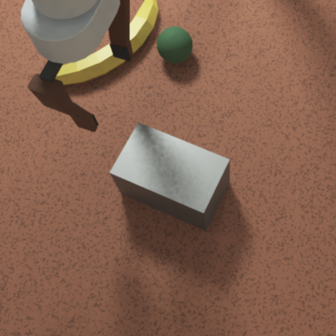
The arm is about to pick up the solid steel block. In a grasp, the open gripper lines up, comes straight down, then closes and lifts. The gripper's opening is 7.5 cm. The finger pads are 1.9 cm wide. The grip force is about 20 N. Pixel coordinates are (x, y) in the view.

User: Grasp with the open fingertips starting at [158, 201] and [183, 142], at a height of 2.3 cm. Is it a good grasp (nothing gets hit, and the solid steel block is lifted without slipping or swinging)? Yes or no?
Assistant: No
